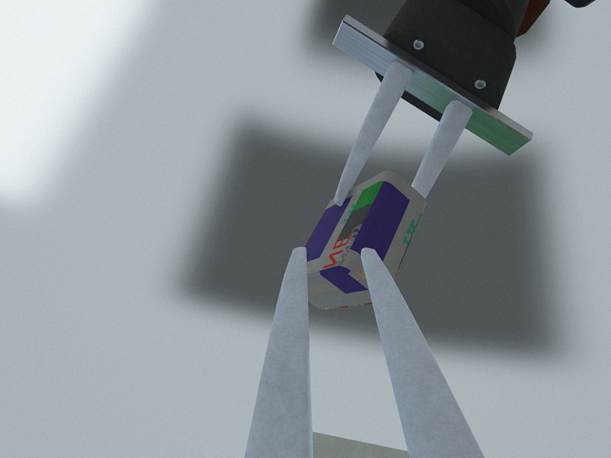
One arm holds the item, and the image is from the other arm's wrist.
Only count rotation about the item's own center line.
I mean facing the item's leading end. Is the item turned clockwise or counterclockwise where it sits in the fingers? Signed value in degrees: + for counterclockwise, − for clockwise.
-14
